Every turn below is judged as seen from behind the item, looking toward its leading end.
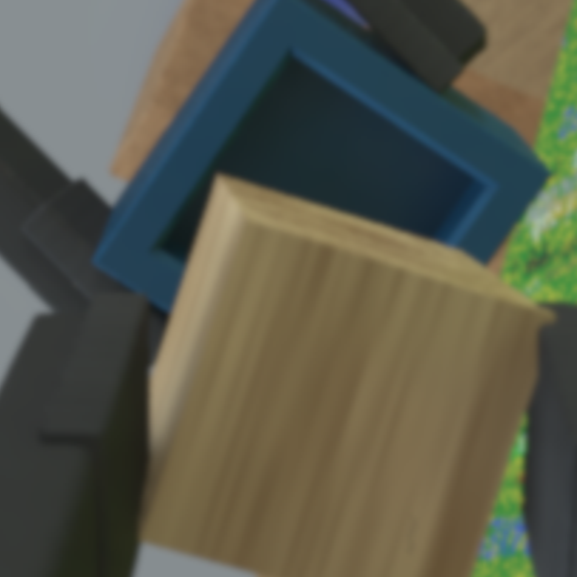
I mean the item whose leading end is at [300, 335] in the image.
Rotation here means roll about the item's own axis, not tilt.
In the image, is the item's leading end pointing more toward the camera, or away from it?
Away
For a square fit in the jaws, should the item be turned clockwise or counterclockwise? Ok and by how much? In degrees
17.1° counterclockwise
